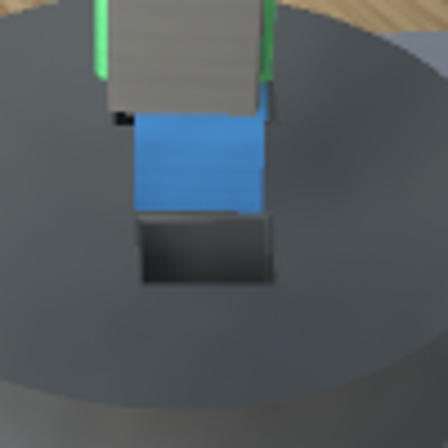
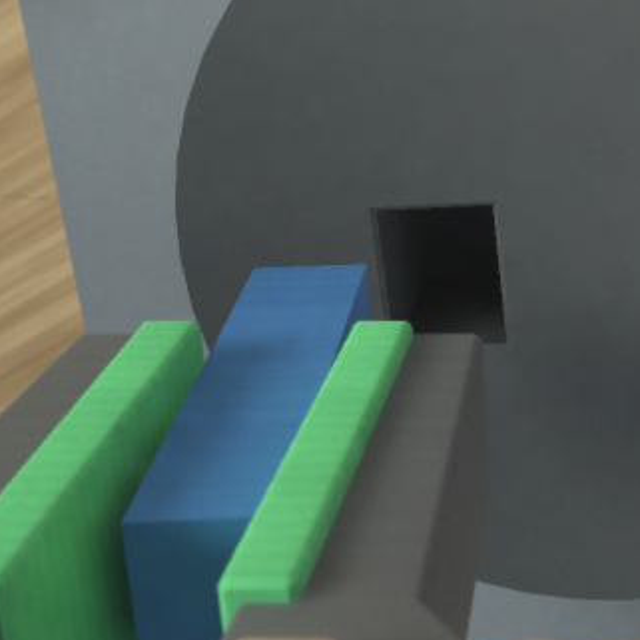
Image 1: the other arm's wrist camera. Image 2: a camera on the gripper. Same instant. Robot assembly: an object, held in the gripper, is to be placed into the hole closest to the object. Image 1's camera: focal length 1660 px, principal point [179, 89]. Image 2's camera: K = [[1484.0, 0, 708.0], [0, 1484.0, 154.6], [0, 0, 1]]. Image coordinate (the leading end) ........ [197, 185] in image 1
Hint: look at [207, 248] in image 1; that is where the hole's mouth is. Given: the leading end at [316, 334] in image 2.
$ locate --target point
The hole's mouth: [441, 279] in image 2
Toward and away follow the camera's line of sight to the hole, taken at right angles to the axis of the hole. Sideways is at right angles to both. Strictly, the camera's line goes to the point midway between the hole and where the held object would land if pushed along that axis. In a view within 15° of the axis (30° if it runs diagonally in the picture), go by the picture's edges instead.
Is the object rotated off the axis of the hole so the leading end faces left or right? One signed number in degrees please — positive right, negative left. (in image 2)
-4.2

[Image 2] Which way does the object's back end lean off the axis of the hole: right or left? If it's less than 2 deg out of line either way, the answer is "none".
Right
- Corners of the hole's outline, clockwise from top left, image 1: [141, 217], [268, 216], [276, 280], [143, 282]
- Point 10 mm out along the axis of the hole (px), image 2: [425, 317]
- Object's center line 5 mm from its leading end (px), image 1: [198, 150]
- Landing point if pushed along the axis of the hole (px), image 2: [356, 265]

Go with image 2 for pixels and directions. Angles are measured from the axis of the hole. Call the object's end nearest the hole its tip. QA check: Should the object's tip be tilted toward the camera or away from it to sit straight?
The tip should be tilted 2.5° toward the camera.

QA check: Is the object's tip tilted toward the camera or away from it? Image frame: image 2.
The tip is tilted 2.5° away from the camera.
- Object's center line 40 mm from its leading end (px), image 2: [231, 559]
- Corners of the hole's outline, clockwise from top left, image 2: [375, 212], [492, 206], [506, 345], [393, 350]
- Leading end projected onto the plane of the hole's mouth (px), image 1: [193, 296]
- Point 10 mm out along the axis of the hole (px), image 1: [209, 188]

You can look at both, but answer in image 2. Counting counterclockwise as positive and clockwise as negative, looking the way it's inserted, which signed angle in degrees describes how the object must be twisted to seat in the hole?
2.8°

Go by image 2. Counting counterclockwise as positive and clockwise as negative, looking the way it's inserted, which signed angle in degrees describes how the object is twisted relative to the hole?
-2.8°

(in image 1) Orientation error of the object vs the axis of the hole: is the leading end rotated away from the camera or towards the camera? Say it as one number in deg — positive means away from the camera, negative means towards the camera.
-4.9

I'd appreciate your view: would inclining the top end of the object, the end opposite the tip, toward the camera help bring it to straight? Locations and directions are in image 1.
Yes
